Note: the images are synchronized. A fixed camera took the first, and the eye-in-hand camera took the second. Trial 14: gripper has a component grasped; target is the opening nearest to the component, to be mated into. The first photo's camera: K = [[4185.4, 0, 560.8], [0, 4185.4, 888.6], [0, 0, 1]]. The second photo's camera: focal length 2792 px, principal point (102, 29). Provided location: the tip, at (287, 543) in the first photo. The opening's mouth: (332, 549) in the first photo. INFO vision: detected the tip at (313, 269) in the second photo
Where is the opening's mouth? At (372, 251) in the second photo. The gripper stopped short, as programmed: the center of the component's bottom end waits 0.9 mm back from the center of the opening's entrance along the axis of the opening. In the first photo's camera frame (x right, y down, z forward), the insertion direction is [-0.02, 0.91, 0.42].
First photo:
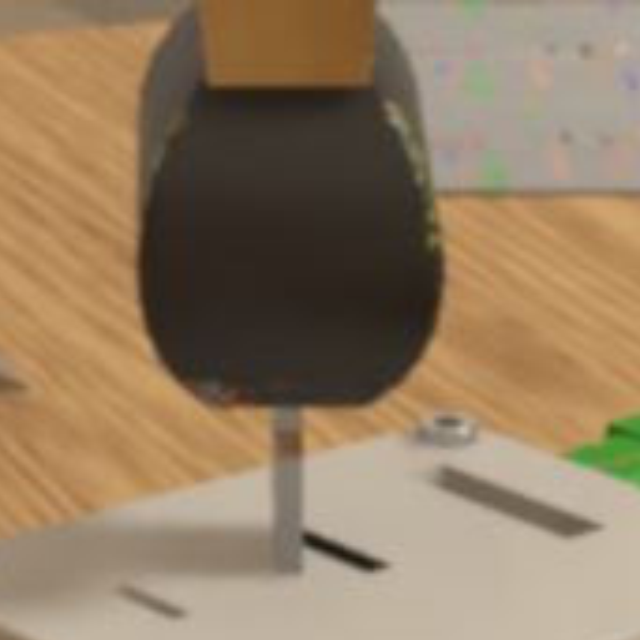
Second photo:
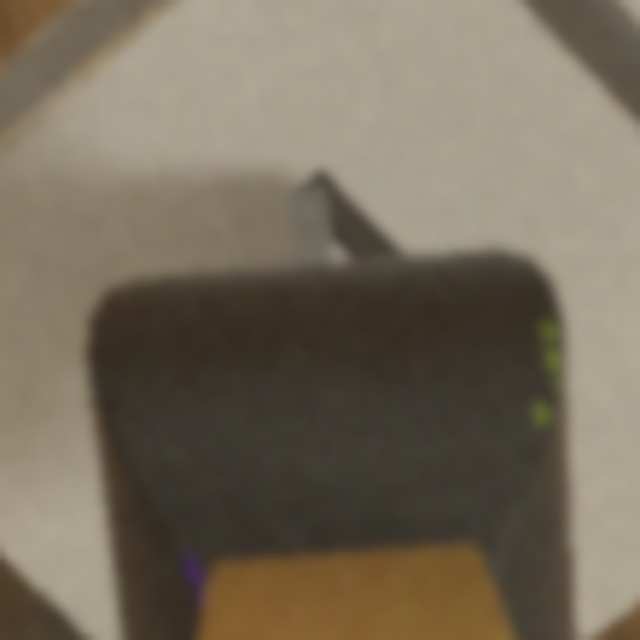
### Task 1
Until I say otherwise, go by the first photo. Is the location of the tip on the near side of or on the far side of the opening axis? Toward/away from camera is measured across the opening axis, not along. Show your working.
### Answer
The first photo: tip at (287, 543), opening at (332, 549)
The second photo: tip at (313, 269), opening at (372, 251)
Let g be the gap along the axis, d the offset away from the first photo's camera, and s the offset to the right in the first photo
s ≈ -4.2 mm
In the first photo it looks 0.5 mm out along the axis: 0.94 g + 0.34 d = 0.5
In the second photo it looks 0.6 mm out along the axis: 0.4 g - 0.91 d + 0.1 s = 0.6
Solving: g = 0.8 mm, d = -0.8 mm
So: Near side
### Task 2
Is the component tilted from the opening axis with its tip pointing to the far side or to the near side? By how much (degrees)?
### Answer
Far side, 7°
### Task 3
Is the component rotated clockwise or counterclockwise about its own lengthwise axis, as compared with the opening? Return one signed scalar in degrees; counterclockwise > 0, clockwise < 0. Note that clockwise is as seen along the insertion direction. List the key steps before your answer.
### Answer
Across its tip, its midline runs from (275, 543) to (300, 543)
Matched to the opening, that would run from (277, 547) to (297, 539)
So it's rolled about 37° clockwise
So: -37
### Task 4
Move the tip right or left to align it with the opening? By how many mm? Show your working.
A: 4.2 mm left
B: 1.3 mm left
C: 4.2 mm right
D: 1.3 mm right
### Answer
Tip at (287, 543), opening at (332, 549)
Gap along the axis ≈ 0.9 mm
Pushed straight in, it lands at (288, 552)
Its miss has a component of 44.4 px left
Scale that way ≈ 10.45 px/mm
Offset = 44.4 / 10.45 = 4.2 mm
So: C
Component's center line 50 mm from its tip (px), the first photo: (284, 43)
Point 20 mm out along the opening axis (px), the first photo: (331, 349)
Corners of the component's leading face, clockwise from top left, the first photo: (273, 513), (298, 512), (303, 574), (277, 575)
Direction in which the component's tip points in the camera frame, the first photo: [-0.03, 0.85, 0.52]
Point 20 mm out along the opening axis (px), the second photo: (392, 375)
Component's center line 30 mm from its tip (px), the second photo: (337, 521)
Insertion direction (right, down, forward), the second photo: [0.03, -0.32, 0.95]
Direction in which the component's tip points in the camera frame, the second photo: [0.02, -0.43, 0.90]
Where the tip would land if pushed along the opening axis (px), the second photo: (313, 264)
